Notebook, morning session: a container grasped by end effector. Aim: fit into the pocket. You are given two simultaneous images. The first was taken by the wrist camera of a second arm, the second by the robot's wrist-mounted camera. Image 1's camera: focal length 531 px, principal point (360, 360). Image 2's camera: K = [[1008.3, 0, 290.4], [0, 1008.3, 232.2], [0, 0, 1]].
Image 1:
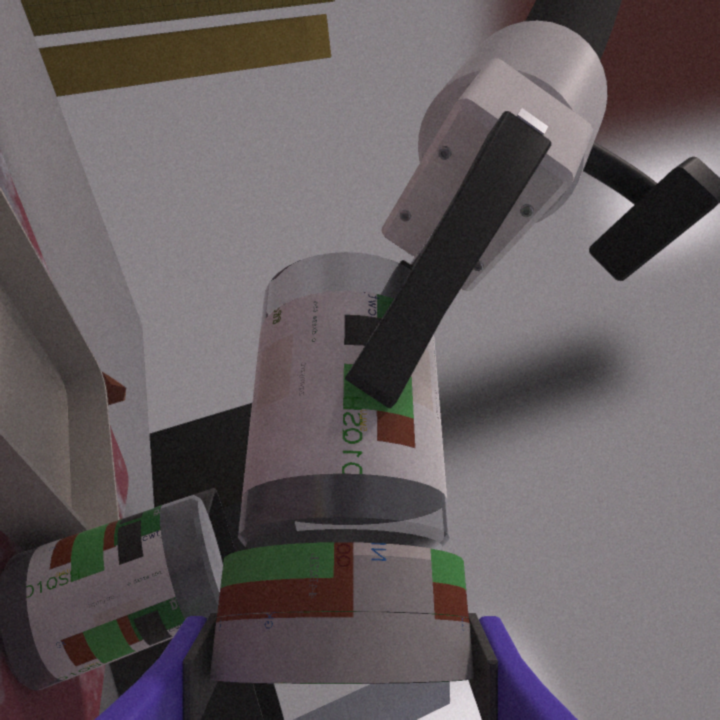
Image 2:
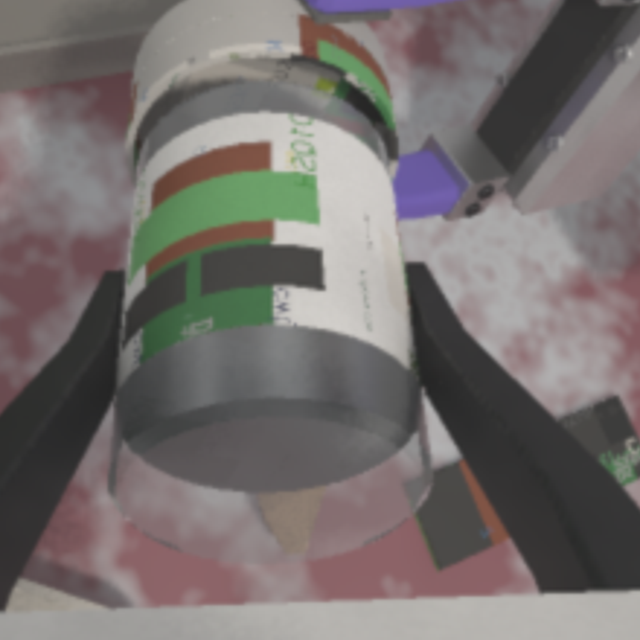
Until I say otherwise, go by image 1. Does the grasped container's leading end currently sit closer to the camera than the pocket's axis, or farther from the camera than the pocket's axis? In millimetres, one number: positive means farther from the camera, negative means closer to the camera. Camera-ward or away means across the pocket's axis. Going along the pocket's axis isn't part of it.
0.0
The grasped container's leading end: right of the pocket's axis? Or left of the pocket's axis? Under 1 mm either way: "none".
none
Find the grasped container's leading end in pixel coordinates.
(344, 548)
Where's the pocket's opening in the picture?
(344, 564)
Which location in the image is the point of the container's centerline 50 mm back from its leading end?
(346, 371)
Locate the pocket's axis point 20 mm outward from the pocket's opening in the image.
(345, 483)
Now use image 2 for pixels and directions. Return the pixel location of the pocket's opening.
(263, 160)
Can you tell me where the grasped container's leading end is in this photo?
(263, 172)
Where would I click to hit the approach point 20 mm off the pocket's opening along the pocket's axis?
(264, 230)
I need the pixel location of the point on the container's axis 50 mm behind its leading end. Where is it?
(268, 369)
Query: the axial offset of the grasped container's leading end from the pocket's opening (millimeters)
3.5 mm
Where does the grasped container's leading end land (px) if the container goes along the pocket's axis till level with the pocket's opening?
(263, 160)
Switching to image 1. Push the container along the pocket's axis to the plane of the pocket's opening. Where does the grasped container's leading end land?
(344, 564)
